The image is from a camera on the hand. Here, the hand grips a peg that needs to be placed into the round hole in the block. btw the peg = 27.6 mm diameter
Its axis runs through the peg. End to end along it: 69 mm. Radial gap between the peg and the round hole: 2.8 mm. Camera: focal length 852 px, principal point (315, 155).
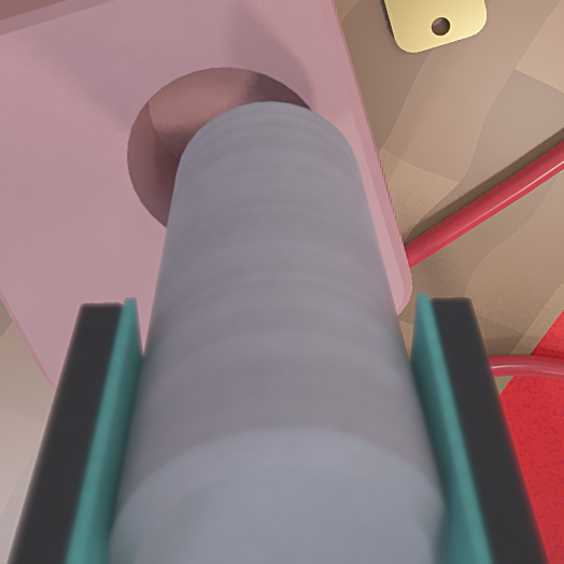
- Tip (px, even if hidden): (268, 181)
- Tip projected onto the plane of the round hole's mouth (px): (269, 146)
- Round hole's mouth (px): (227, 162)
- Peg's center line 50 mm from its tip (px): (277, 410)
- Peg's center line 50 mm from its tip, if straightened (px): (266, 410)
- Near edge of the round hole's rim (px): (232, 67)
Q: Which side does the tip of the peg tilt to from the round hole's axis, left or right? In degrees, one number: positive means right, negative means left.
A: -1
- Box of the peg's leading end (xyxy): [190, 109, 345, 247]
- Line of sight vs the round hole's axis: 26°
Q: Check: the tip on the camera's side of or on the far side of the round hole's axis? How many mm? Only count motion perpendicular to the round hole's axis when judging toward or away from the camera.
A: Camera's side, 3 mm
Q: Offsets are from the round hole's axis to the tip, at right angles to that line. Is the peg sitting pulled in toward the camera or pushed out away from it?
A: Pulled in toward the camera, 3 mm.
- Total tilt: 1°
